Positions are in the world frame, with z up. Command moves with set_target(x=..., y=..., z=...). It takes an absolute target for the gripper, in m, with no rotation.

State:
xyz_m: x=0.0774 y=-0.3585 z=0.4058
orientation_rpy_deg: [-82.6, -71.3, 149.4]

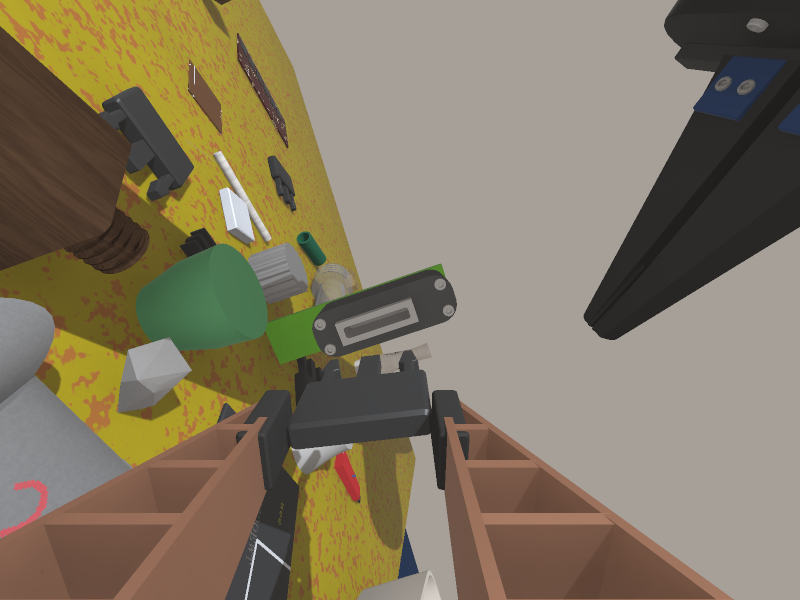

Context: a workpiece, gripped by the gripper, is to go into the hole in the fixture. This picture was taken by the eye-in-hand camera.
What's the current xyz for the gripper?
x=0.0774 y=-0.3585 z=0.4058
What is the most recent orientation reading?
[-82.6, -71.3, 149.4]
